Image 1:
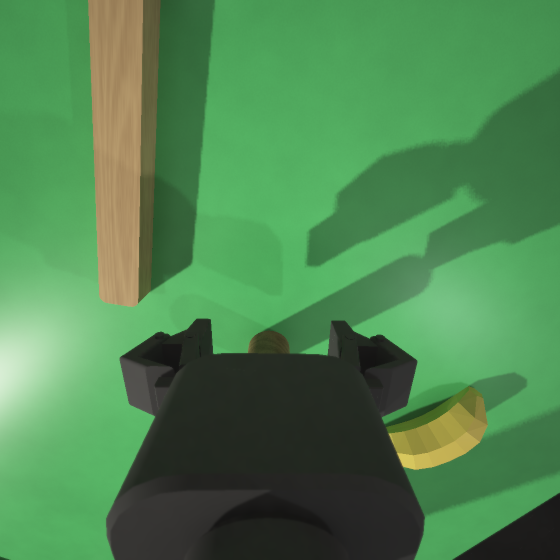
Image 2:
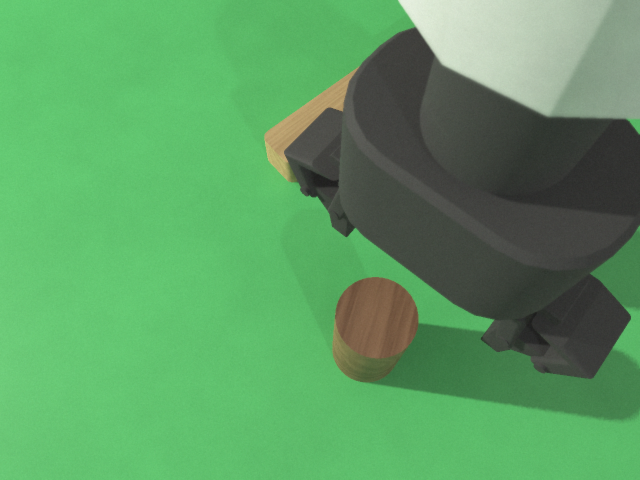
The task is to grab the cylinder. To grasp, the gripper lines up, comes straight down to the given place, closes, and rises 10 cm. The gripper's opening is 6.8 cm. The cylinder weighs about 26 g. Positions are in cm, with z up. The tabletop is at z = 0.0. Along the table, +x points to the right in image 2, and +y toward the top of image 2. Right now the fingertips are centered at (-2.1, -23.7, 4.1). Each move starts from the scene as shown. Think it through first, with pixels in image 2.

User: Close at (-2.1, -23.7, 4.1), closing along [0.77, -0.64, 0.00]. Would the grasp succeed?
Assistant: Open fingertips: (363, 218) and (496, 316)
Their height above the table: 4.1 cm
Way in: clear.
Between the pads: nothing. They close 0.8 cm to the side of it.
Answer: No

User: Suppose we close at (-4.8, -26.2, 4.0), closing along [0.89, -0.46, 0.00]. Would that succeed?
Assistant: Open fingertips: (290, 287) and (443, 364)
Their height above the table: 4.0 cm
Way in: clear.
The fingers overlap it by 1.7 cm from their tips.
Width at the pads: 3.0 cm
Once gripped, the pads press on it head-on.
Weight: about 26 g
Center of mass: (370, 334), 0.1 cm horizontally from the middle of where it's gripped
The pads can hold that.
Answer: Yes.

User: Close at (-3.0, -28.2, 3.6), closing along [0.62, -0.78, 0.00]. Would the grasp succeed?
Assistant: Open fingertips: (356, 310) and (472, 447)
Their height above the table: 3.6 cm
Way in: a finger hits the cylinder at (366, 278).
Answer: No

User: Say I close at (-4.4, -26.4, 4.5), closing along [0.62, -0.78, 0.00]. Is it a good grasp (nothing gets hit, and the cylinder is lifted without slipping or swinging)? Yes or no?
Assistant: Open fingertips: (323, 262) and (437, 396)
Their height above the table: 4.5 cm
Way in: clear.
The fingers overlap it by 1.2 cm from their tips.
Width at the pads: 3.0 cm
Once gripped, the pads press on it head-on.
Weight: about 26 g
Center of mass: (370, 334), 0.1 cm horizontally from the middle of where it's gripped
The pads can hold that.
Answer: Yes

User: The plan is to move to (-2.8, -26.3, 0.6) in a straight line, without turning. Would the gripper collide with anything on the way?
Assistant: Path of the gripper's tip: (427, 265) to (404, 344)
Height above the table: 4.1 cm to 0.6 cm
After 3.6 cm, the body of the gripper hits the cylinder at (387, 279).
Answer: Yes.

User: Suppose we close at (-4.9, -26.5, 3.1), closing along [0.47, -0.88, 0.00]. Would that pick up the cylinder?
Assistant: Open fingertips: (322, 268) and (404, 411)
Their height above the table: 3.1 cm
Way in: clear.
The fingers overlap it by 2.6 cm from their tips.
Width at the pads: 3.1 cm
Once gripped, the pads press on it head-on.
Weight: about 26 g
Center of mass: (370, 334), 0.5 cm horizontally from the middle of where it's gripped
The pads can hold that.
Answer: Yes

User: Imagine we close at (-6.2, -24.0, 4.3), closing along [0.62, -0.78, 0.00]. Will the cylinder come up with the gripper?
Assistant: Open fingertips: (280, 212) and (384, 334)
Their height above the table: 4.3 cm
Way in: a finger hits the cylinder at (413, 307).
Answer: No.
